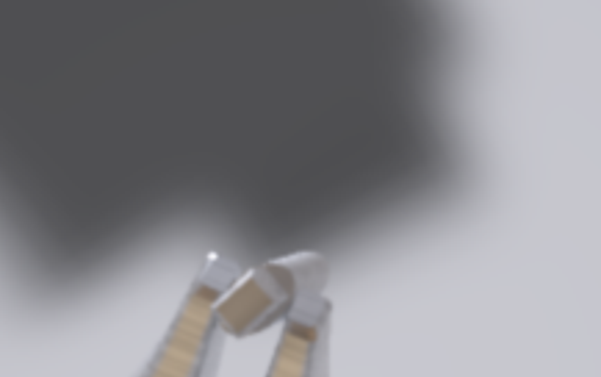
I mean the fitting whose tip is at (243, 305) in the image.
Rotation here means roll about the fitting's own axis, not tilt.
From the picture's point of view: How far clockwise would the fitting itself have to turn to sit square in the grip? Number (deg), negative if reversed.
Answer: -27
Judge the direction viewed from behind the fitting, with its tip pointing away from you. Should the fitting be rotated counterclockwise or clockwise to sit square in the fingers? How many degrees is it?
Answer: 27 degrees clockwise
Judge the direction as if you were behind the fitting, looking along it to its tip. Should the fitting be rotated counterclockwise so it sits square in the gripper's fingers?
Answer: no
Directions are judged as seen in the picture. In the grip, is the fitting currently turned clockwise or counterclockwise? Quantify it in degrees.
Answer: 27 degrees clockwise
